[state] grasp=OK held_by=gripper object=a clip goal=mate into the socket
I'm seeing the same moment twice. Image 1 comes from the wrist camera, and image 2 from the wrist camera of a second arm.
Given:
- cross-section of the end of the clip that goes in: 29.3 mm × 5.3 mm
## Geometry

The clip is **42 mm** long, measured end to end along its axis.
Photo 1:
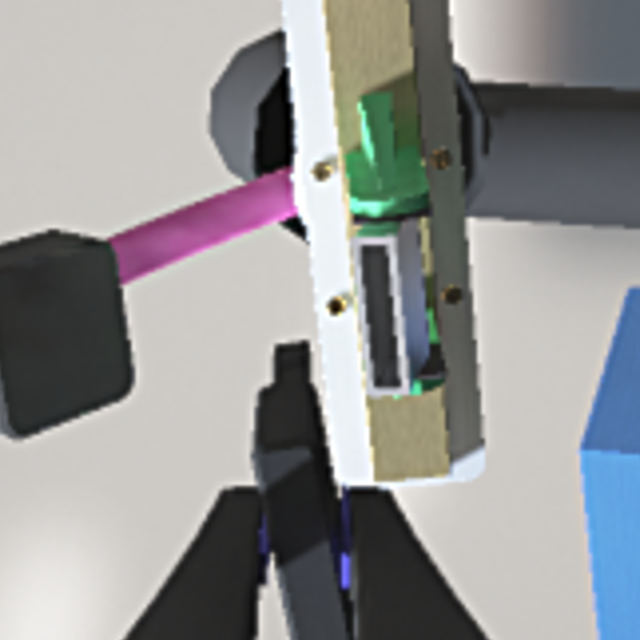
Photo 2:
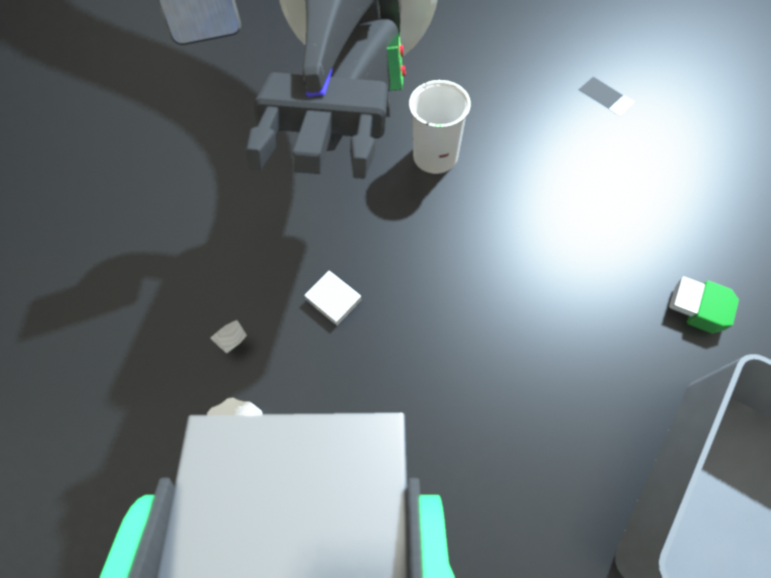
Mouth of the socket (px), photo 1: [380, 317]
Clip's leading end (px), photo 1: [306, 421]
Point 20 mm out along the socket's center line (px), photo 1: [357, 352]
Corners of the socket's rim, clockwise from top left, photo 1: [358, 245], [387, 243], [401, 388], [373, 388]
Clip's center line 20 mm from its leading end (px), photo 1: [306, 482]
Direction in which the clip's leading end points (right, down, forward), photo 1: [0.00, -0.31, 0.95]
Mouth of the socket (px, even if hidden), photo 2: [300, 423]
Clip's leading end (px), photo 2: [306, 164]
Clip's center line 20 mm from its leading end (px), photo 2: [318, 124]
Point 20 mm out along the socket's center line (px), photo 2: [308, 314]
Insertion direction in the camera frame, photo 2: [0.01, 0.84, -0.54]
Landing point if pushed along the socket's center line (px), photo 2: [281, 426]
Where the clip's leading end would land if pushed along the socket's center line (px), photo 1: [385, 302]
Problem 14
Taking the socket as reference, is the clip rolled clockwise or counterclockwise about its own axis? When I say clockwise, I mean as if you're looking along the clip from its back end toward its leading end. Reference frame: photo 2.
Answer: Counterclockwise
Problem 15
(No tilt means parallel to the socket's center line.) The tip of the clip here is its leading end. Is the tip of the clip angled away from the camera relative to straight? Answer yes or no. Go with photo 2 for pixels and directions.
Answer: no
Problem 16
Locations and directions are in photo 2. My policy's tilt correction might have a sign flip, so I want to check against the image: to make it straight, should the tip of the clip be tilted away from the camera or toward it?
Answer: The tip should be tilted away from the camera.
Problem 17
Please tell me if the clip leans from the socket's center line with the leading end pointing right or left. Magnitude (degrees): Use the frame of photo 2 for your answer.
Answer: 5° left
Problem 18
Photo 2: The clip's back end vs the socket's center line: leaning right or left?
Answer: Right
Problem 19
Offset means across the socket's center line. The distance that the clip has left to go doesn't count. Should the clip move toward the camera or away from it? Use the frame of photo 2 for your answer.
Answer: toward
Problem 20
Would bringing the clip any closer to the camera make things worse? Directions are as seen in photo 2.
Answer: No
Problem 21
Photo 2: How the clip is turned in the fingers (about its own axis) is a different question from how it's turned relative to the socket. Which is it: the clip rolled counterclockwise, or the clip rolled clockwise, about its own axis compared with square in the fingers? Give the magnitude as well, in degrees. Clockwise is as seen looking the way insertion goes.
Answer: 10° counterclockwise
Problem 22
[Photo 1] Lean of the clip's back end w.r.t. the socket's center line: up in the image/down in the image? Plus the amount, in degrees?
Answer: 1° down
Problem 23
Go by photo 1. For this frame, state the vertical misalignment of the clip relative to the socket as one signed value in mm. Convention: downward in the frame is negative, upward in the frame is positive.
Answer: +3.3 mm
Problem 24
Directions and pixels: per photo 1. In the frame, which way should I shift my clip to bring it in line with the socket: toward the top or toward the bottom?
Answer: bottom
